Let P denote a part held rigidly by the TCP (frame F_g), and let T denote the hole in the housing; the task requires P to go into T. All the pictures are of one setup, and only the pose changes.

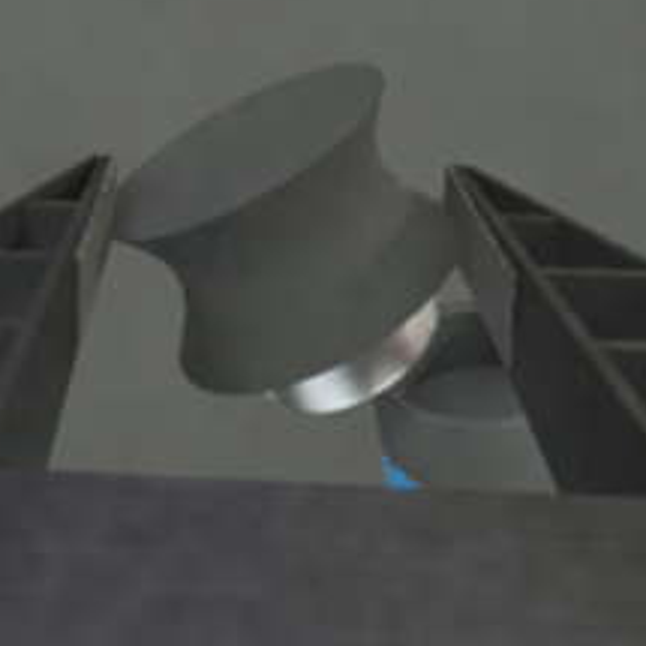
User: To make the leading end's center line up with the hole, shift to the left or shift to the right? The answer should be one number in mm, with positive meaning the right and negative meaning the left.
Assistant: 19.6
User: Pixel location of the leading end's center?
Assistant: (351, 347)
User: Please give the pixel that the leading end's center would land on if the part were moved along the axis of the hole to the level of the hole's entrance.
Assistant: (360, 398)
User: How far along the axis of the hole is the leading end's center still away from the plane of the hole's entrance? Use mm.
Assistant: 8.6 mm

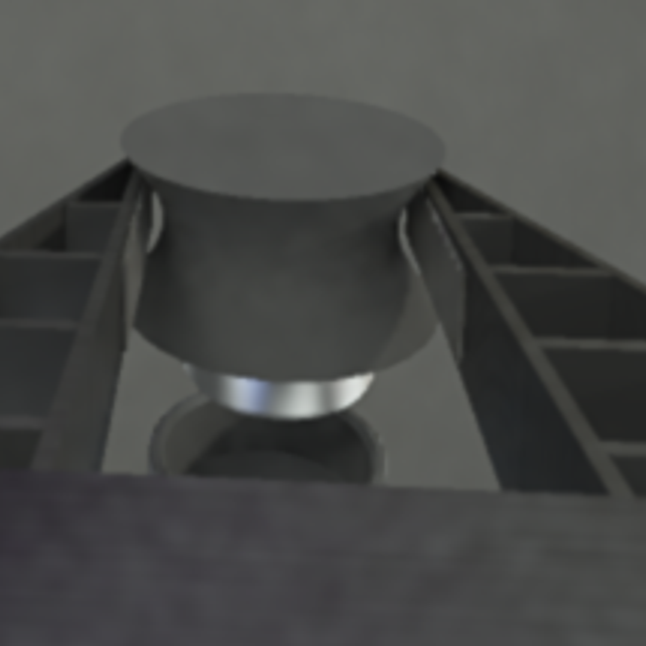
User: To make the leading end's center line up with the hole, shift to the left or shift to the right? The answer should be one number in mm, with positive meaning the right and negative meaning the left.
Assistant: -1.3
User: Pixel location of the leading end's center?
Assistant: (276, 364)
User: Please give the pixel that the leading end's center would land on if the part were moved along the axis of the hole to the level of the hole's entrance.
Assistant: (275, 435)
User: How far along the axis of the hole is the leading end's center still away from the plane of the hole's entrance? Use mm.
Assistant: 12.0 mm
